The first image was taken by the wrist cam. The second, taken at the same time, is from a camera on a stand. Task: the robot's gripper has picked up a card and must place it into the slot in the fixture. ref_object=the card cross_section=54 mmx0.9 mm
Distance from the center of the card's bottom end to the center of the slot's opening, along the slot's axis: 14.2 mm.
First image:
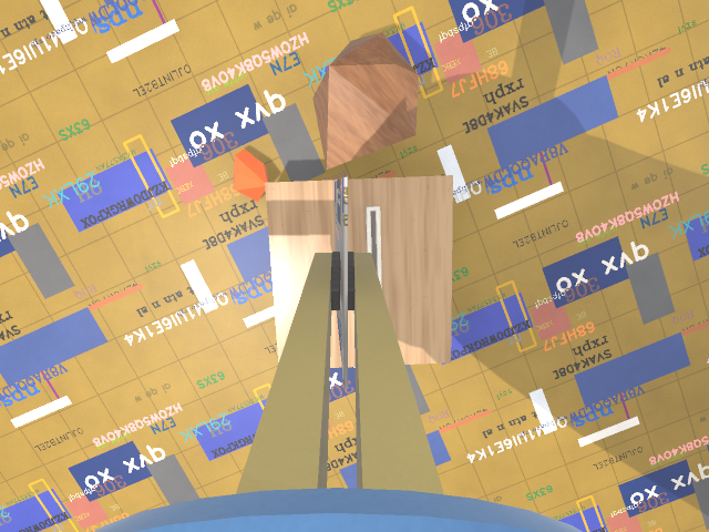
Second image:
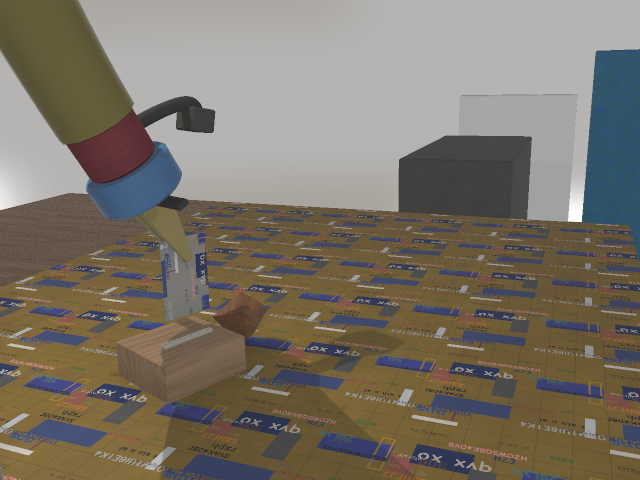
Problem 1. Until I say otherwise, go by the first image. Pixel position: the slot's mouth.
(374, 268)
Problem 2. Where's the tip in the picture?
(336, 242)
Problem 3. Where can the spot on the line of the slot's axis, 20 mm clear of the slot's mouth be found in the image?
(378, 276)
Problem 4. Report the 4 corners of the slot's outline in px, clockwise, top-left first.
(370, 211), (375, 211), (378, 321), (373, 322)
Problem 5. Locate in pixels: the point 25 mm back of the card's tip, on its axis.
(337, 251)
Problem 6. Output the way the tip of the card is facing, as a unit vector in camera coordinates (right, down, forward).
[-0.05, -0.20, 0.98]
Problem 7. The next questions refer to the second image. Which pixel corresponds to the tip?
(187, 315)
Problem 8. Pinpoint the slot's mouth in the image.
(187, 336)
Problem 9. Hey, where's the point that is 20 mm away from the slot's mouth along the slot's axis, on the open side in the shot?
(185, 318)
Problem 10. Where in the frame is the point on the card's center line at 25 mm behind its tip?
(186, 292)
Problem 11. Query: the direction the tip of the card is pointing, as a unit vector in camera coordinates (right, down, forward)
[0.00, 0.96, 0.28]
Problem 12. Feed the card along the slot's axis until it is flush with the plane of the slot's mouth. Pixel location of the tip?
(189, 327)
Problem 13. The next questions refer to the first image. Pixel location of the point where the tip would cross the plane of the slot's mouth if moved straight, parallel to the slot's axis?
(336, 239)
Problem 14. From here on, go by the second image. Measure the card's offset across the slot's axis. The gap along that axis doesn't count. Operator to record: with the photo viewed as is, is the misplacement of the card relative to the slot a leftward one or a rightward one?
Rightward
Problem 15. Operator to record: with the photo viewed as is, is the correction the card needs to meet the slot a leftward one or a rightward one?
Leftward
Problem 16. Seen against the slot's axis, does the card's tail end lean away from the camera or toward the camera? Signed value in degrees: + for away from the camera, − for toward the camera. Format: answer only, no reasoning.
-1.6
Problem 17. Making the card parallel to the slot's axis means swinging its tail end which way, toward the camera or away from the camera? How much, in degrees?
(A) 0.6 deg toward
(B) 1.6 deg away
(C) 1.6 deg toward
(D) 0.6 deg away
B
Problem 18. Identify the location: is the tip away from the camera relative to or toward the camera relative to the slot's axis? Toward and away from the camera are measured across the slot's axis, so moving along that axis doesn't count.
away
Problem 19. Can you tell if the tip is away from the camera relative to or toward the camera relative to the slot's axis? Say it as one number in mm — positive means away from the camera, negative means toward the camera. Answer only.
24
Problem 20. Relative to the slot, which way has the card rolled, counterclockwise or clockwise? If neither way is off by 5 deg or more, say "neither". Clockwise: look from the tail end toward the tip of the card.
neither
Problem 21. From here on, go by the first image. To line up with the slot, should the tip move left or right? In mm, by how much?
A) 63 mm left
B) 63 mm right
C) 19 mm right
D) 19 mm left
C
